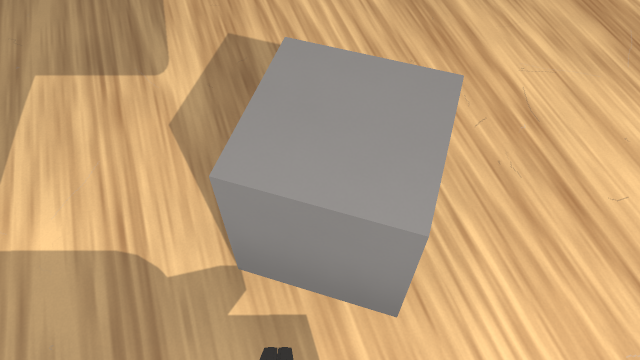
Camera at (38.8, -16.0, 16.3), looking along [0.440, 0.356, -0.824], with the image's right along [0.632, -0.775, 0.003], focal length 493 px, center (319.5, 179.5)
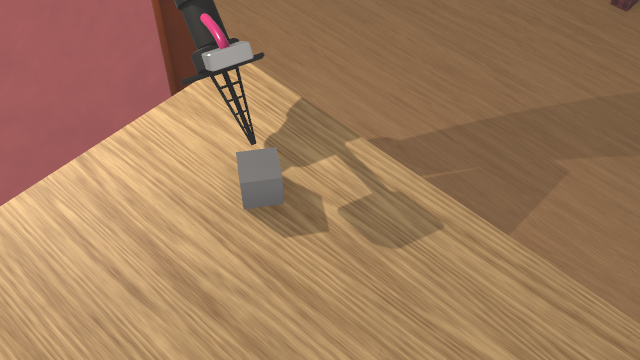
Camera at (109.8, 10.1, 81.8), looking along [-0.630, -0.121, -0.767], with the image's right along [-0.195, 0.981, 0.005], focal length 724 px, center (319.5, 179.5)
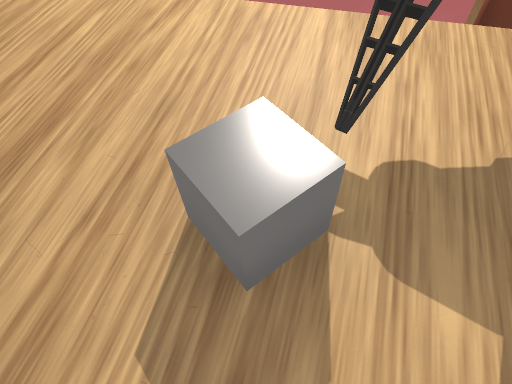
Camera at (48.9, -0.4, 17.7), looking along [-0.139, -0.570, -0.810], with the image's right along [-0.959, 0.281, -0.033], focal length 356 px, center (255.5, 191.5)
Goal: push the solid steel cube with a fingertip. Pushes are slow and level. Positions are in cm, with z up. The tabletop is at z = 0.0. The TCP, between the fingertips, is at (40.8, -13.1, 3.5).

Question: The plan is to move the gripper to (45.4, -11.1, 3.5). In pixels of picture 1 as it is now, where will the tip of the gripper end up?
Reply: (330, 198)

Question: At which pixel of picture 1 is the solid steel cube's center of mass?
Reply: (342, 180)

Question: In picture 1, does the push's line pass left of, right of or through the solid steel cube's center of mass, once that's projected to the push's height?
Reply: Through it

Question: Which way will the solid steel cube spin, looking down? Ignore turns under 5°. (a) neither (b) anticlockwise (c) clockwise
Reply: a

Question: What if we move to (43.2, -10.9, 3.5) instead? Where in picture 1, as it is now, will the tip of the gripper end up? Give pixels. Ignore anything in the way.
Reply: (277, 241)
